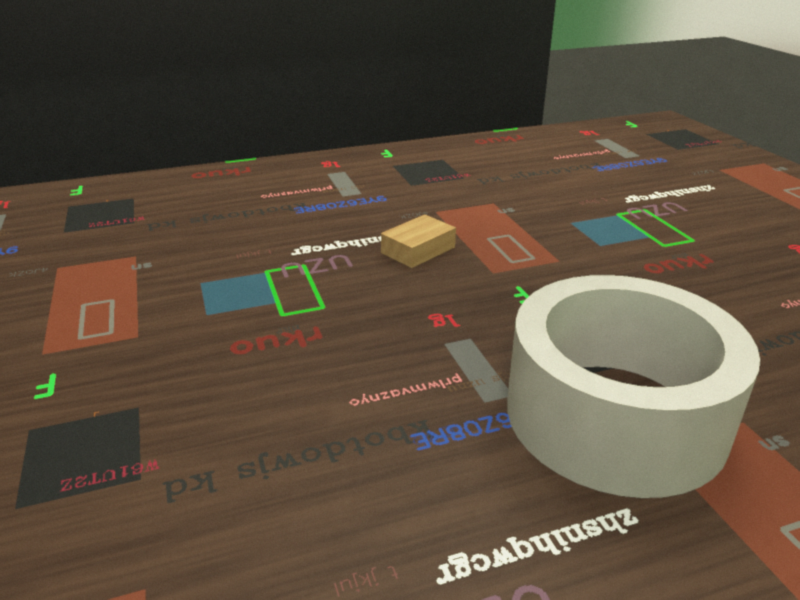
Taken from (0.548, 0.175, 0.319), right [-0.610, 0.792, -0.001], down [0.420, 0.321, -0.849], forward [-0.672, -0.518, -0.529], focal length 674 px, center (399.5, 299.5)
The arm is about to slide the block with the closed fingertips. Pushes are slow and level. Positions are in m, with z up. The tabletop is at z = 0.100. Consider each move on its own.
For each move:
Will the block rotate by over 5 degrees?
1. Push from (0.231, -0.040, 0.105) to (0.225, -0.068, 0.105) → Yes.
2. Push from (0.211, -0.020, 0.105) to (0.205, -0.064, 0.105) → Yes.
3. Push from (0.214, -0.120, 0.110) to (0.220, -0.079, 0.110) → Yes.
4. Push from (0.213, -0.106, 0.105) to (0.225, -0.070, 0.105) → Yes.
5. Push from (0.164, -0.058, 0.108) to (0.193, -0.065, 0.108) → No.
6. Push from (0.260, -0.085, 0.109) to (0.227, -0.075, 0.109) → No.
